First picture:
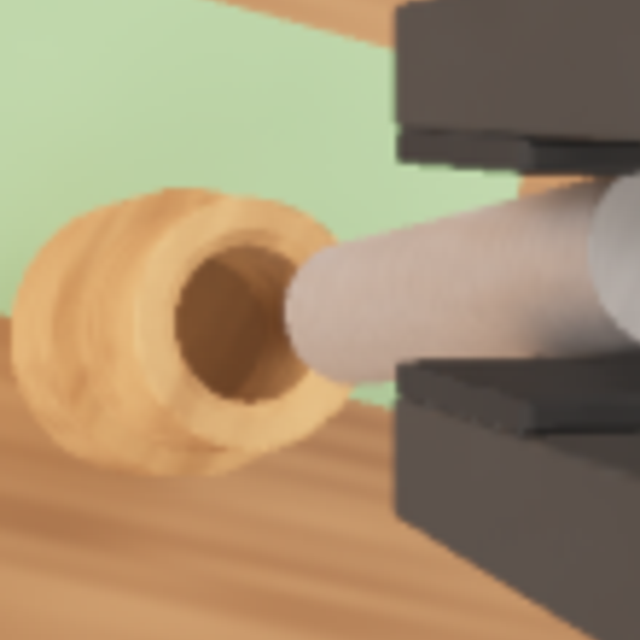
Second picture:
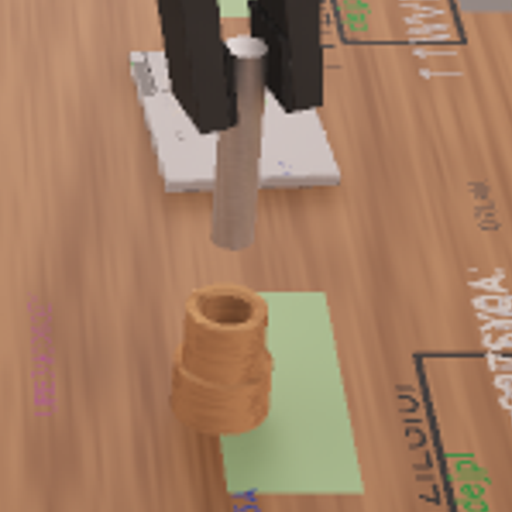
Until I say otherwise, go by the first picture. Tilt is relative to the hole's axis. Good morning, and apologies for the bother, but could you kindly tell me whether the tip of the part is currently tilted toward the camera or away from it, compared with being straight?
Away
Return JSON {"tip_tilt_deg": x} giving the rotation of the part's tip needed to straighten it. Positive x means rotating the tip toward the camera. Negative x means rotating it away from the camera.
{"tip_tilt_deg": 2.2}
